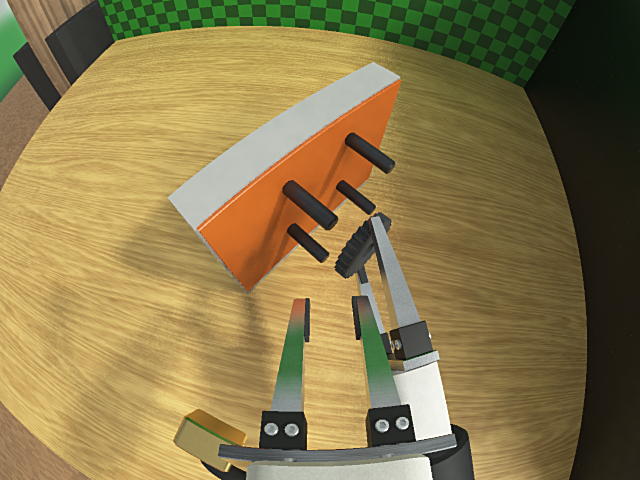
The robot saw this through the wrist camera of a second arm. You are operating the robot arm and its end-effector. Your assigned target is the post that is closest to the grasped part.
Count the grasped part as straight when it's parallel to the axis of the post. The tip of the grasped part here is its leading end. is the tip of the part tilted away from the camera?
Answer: yes

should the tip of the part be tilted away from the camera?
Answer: no

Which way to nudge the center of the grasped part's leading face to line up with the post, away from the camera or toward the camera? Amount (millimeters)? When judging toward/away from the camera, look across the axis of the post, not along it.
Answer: Can't tell exactly from this view: probably between 7 mm toward and 8 mm away. A closer look or another angle would help.

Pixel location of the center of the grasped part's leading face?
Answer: (359, 242)

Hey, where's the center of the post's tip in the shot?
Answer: (333, 224)

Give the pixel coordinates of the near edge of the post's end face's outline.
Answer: (332, 223)

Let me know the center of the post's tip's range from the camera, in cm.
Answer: 21.3 cm

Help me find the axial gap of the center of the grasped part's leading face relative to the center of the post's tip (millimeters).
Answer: 24 mm

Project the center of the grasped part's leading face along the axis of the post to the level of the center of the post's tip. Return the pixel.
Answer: (334, 221)

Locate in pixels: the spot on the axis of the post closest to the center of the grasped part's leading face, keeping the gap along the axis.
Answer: (357, 245)

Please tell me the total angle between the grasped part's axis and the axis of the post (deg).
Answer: 7°
